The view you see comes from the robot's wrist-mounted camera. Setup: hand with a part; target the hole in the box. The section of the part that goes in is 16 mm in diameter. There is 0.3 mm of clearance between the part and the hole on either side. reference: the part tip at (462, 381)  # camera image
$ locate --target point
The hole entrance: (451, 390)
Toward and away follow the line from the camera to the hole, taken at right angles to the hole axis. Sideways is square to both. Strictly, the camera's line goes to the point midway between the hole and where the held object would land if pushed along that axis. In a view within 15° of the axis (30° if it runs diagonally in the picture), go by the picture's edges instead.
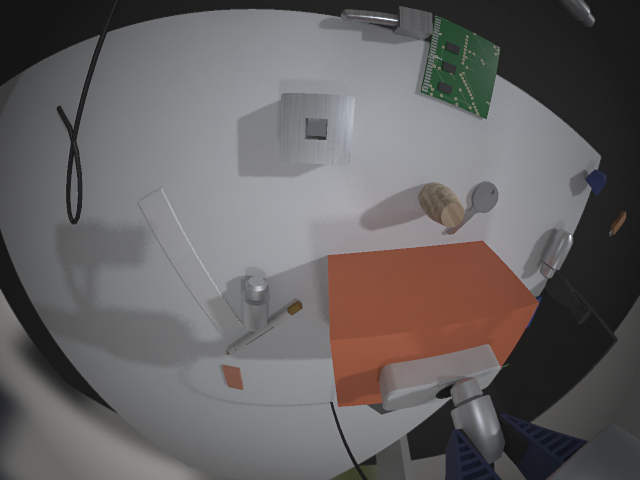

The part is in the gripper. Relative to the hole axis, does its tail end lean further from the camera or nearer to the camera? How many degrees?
further, 9.6 degrees
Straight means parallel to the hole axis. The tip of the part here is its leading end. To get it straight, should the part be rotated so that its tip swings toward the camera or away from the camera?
Away from the camera
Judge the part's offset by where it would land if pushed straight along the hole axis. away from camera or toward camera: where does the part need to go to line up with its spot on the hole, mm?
away from camera, 9.1 mm
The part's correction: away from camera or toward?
Away from the camera.
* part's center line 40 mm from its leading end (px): (483, 447)
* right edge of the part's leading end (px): (471, 377)
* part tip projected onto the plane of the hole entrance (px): (461, 380)
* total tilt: 9.6 degrees
